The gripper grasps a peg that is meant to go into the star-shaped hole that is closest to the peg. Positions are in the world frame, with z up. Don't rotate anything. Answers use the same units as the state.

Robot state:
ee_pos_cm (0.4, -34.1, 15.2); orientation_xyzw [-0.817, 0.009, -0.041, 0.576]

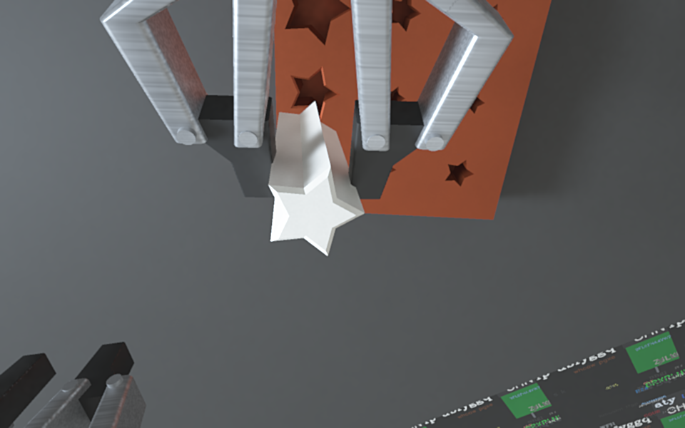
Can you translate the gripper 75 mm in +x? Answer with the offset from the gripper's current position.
(7.5, 0.0, 0.0)
